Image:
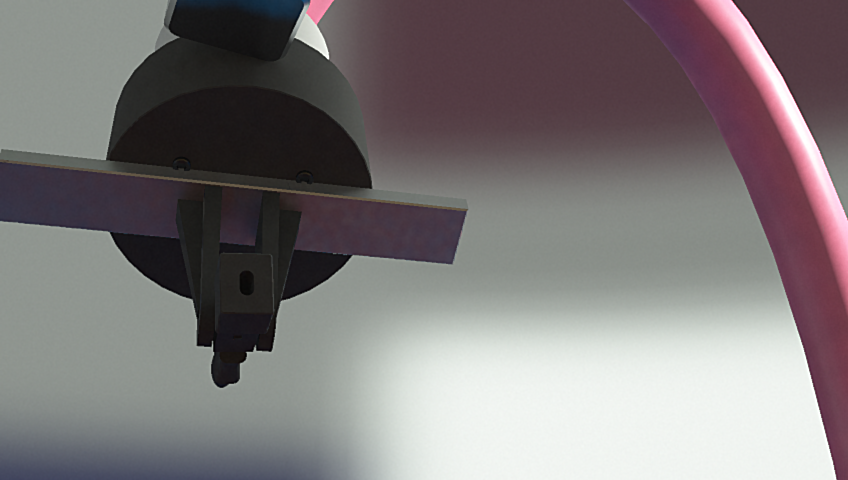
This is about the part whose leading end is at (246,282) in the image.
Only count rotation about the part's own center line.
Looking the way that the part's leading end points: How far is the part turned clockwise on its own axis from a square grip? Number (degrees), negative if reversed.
+5
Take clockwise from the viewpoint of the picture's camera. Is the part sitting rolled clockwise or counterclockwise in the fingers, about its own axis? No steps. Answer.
counterclockwise
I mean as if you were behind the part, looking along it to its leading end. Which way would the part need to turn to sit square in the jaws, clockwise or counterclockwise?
counterclockwise
